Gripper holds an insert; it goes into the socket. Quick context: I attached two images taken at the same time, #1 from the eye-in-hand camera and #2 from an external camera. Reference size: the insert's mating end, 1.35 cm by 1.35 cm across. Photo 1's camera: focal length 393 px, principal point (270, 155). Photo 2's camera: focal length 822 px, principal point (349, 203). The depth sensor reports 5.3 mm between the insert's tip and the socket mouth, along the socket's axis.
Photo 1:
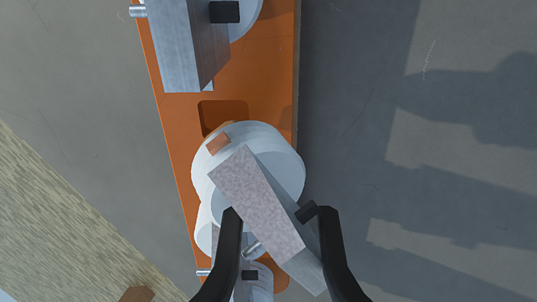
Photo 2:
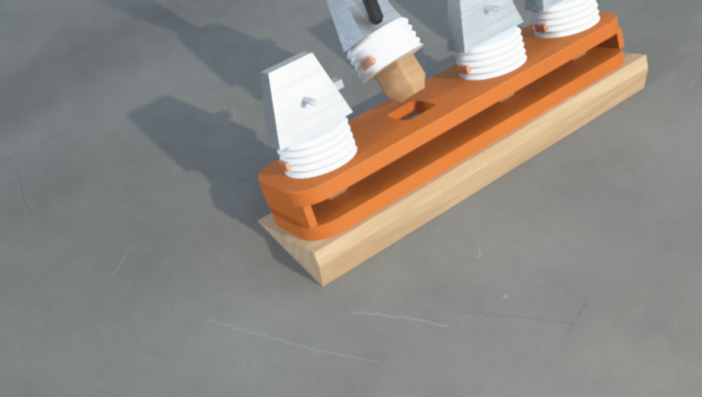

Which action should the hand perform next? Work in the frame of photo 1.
Swing the insert's rear end 25 degrees left and 9 degrees away from the camera, pivoting on its leading end. Roll it 28 degrees clockwise, as seen from its rear end. Shift the insert 2.4 mm toward the camera. Then slide it straight in.
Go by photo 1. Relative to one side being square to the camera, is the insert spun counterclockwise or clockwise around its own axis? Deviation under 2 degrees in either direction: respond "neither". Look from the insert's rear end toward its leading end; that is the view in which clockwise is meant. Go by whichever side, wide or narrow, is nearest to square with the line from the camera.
Counterclockwise
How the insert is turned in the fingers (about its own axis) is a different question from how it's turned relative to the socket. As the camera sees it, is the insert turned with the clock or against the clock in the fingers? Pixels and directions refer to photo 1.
against
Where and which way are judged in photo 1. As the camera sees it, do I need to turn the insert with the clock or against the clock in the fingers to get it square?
with
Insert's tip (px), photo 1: (223, 137)
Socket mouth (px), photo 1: (224, 121)
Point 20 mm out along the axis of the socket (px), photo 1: (216, 164)
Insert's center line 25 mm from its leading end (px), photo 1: (255, 187)
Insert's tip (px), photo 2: (412, 95)
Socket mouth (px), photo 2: (411, 110)
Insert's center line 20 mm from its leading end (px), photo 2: (385, 52)
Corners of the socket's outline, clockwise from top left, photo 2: (385, 115), (414, 99), (437, 104), (407, 121)
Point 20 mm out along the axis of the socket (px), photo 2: (397, 63)
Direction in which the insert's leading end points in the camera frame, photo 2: [0.53, 0.85, 0.04]
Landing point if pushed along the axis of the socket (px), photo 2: (415, 107)
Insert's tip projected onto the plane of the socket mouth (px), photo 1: (225, 127)
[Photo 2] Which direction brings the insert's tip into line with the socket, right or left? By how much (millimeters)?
Left, 2.1 mm
